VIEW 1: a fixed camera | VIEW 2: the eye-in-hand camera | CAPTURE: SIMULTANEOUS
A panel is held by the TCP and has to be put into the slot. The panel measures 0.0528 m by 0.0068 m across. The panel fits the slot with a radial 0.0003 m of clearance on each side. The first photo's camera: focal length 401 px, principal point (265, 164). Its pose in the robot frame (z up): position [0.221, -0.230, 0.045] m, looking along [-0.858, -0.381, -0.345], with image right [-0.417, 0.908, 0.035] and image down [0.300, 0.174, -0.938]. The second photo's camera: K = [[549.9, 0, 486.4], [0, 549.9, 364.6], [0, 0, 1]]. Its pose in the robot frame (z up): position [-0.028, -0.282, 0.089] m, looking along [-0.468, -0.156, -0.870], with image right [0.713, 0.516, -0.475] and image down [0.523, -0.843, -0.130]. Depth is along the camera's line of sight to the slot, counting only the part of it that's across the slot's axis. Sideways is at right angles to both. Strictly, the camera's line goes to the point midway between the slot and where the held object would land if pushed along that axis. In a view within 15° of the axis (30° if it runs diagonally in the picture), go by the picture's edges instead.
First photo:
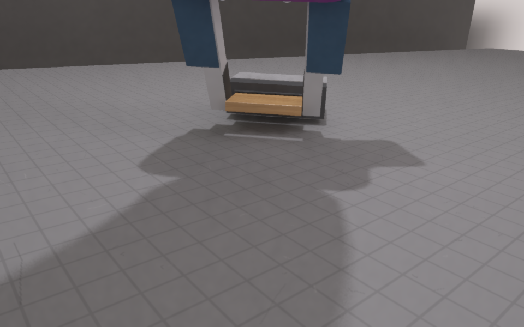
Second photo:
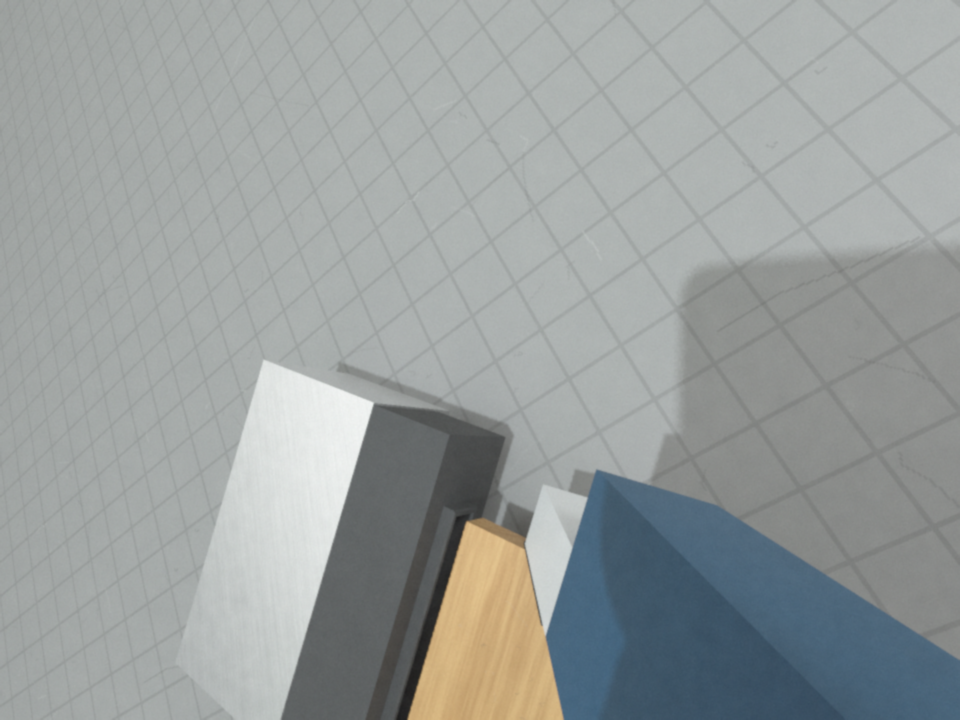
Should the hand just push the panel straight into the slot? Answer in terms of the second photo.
Yes. It's lined up and straight, so guide it straight in.
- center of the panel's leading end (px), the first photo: (269, 99)
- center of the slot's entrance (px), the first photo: (269, 98)
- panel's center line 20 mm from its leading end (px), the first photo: (265, 104)
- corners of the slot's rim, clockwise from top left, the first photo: (235, 92), (304, 96), (303, 105), (235, 101)
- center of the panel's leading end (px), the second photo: (438, 638)
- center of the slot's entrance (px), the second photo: (429, 634)
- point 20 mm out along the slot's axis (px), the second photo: (510, 685)
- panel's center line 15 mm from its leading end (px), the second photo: (498, 677)
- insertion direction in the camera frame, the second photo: [-0.83, -0.25, 0.49]
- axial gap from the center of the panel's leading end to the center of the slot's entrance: 0.24 cm
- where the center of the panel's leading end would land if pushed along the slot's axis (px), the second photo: (429, 633)
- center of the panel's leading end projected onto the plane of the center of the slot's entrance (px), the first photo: (269, 98)

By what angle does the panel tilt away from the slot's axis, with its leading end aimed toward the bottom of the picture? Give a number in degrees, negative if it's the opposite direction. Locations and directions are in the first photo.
0

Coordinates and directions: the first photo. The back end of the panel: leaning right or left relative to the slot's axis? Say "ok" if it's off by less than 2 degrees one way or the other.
ok
